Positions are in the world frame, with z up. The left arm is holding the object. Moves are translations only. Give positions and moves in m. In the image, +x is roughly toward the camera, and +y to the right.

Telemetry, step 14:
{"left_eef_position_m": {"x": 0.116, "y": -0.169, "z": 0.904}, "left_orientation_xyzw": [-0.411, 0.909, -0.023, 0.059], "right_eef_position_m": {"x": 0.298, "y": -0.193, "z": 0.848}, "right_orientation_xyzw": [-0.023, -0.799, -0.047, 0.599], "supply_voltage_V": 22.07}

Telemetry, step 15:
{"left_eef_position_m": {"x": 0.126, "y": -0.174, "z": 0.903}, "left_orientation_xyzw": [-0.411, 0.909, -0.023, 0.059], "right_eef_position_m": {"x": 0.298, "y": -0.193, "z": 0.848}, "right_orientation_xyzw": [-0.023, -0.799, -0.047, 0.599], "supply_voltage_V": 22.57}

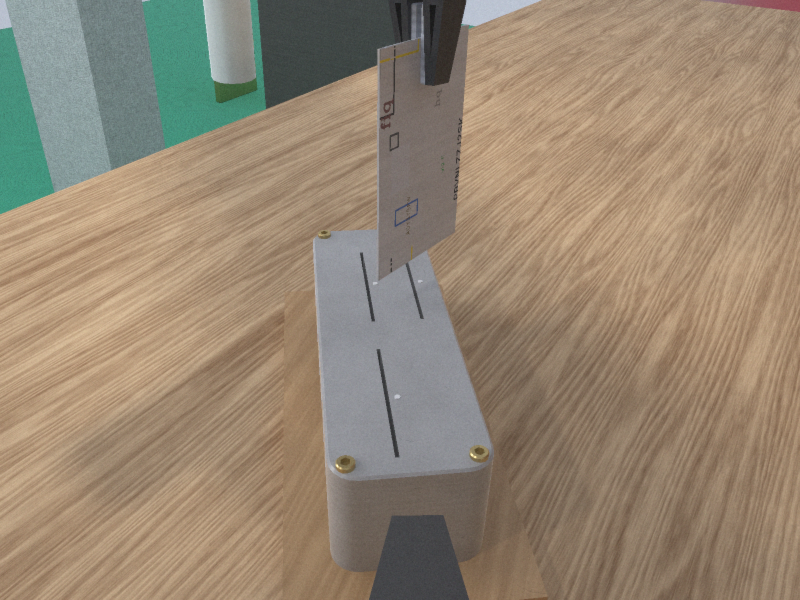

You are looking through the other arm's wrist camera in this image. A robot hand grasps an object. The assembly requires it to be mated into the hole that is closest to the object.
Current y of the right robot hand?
-0.193 m

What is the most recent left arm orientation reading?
[-0.411, 0.909, -0.023, 0.059]

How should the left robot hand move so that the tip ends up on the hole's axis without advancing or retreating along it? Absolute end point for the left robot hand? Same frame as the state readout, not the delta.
{"x": 0.126, "y": -0.176, "z": 0.903}
